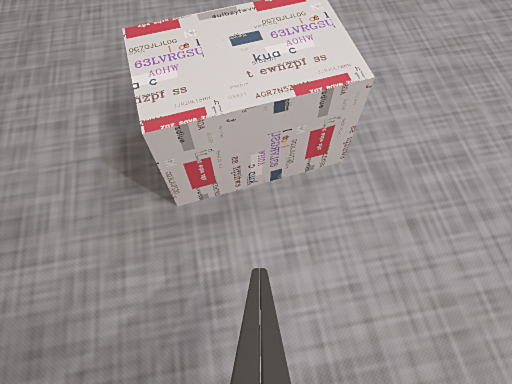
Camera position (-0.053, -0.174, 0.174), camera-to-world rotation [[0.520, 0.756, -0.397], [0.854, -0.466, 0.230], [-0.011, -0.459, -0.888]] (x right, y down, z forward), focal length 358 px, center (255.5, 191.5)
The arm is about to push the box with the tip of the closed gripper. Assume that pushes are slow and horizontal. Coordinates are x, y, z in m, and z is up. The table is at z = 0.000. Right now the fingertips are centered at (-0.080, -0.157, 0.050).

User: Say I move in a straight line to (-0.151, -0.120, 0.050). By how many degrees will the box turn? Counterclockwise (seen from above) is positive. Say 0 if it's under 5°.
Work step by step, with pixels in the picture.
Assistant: The push goes from (259, 273) to (246, 98).
In the picture, it goes mostly up.
The center of mass is at (245, 102). Projected to the push's height, it's at (243, 77).
The push's line passes through the center of mass.
Pushing up, through the center of mass, slides it with almost no turn.
Answer: 0

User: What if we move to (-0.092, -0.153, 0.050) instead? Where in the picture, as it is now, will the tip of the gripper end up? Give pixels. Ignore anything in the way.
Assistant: (252, 239)
